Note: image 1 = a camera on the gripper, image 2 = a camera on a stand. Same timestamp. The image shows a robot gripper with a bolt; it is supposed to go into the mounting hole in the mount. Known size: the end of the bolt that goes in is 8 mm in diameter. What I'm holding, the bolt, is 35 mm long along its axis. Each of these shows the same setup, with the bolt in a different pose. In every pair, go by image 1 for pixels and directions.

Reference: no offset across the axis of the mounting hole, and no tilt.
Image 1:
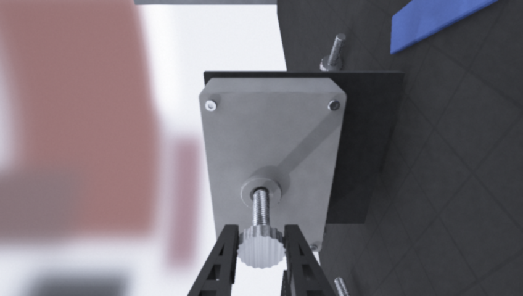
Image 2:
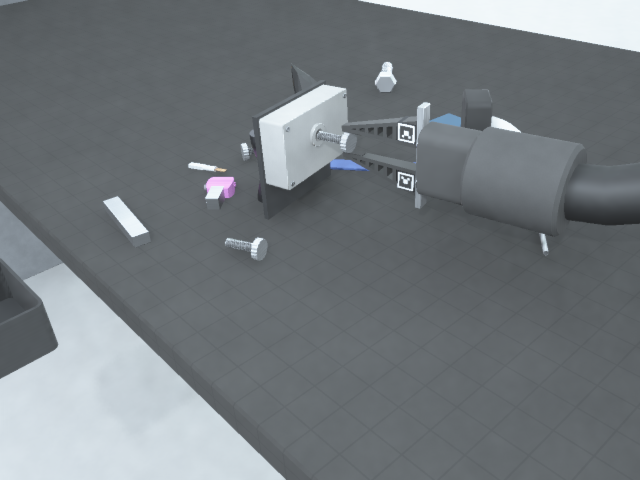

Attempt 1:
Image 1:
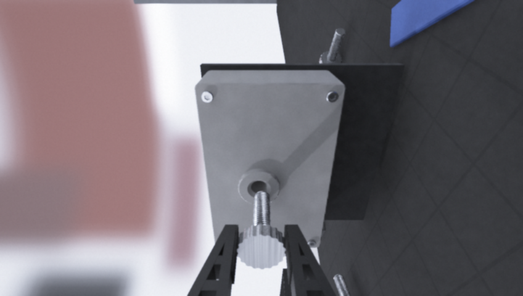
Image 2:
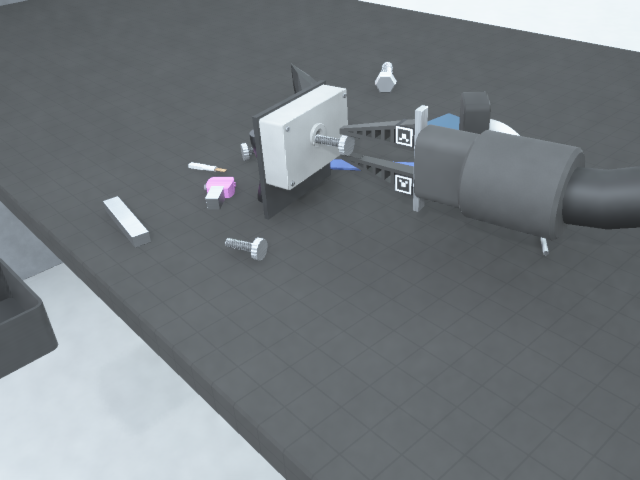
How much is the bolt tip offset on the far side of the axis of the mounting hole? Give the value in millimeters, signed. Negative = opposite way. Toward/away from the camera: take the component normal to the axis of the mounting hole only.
5
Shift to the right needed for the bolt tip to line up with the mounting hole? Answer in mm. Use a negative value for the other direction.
-2
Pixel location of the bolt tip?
(262, 196)

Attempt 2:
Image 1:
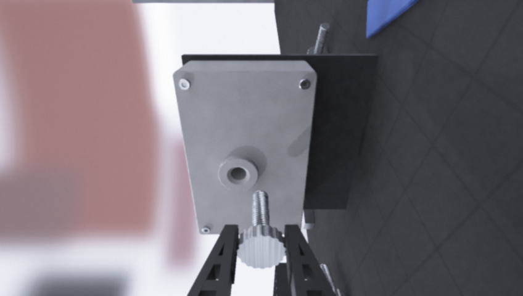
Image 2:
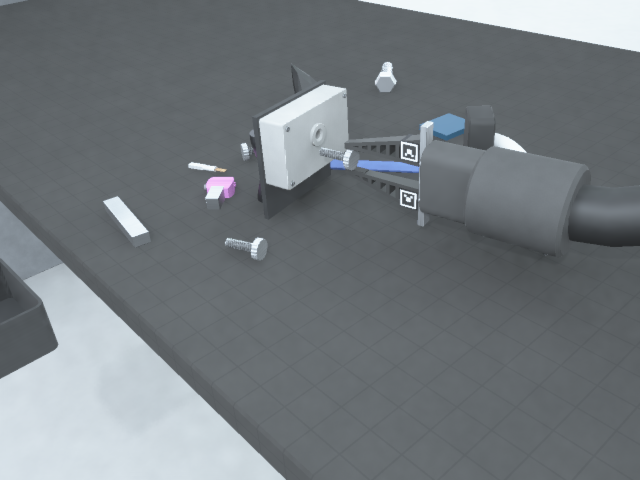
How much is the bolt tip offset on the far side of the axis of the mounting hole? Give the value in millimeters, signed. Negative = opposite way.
7
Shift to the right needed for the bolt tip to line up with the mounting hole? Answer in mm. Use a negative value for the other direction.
-12
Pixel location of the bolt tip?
(260, 196)

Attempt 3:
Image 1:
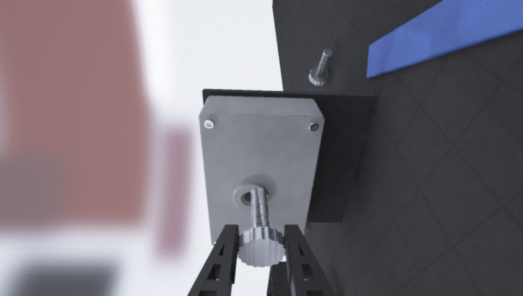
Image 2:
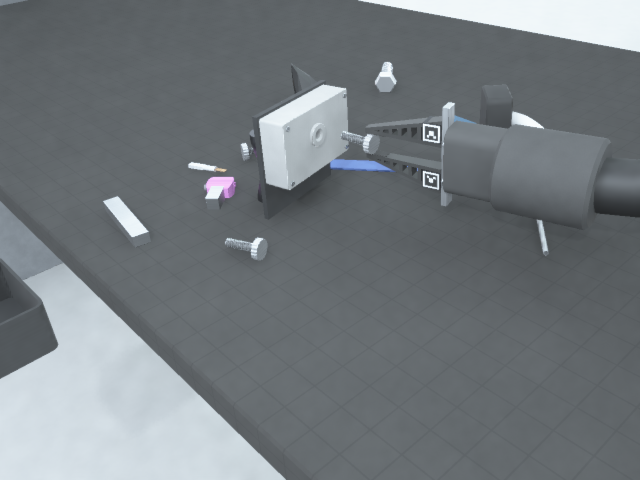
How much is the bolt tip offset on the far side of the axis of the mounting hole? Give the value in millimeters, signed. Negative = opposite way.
-18
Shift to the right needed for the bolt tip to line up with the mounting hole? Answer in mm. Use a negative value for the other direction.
-4
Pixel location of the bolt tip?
(259, 191)
